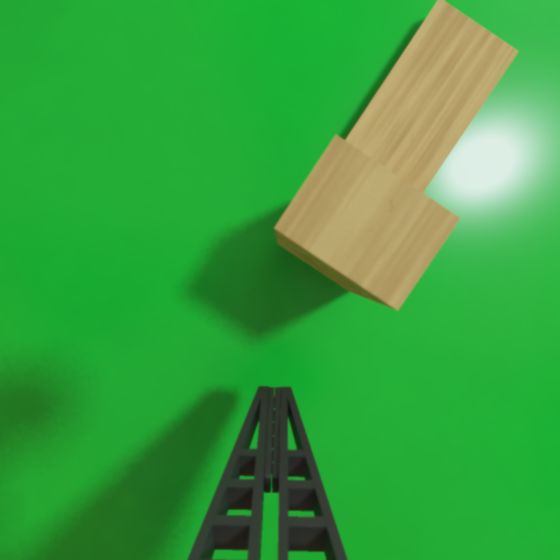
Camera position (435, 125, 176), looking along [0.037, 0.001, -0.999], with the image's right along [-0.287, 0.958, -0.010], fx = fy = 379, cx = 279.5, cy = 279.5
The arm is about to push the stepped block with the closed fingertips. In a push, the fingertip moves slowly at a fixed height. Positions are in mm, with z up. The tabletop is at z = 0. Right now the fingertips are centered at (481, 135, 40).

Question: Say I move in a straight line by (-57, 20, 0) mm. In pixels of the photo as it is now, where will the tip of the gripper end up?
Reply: (375, 258)

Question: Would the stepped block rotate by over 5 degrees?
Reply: Yes.
